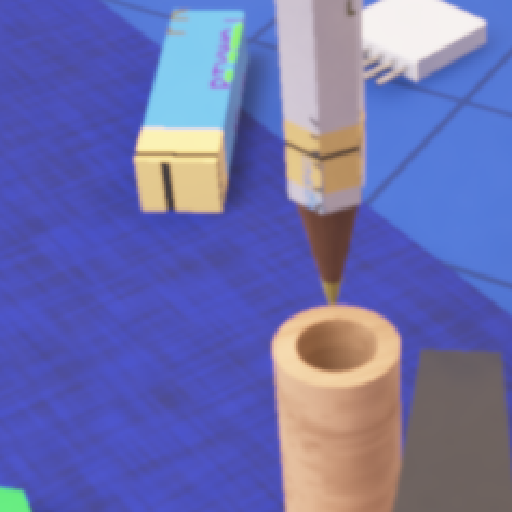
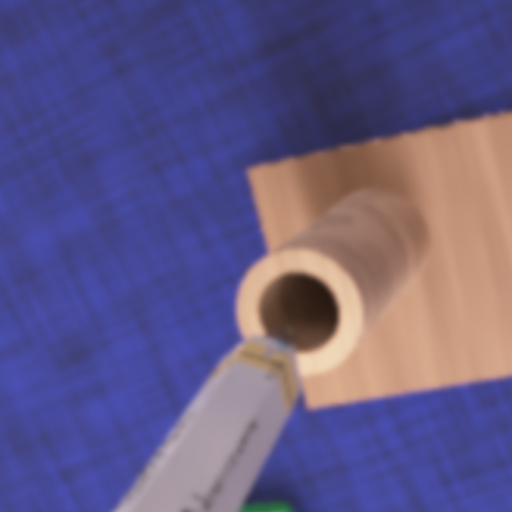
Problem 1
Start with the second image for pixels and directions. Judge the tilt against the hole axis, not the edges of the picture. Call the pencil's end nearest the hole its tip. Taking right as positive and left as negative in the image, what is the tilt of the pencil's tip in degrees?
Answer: -6°
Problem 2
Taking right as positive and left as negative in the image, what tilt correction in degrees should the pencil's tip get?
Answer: 6°
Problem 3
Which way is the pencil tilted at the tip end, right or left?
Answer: Left
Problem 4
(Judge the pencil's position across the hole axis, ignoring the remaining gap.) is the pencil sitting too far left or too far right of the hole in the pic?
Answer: too far right
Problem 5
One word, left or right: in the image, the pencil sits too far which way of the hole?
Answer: right
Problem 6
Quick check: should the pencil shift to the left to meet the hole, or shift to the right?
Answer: It should shift to the left.
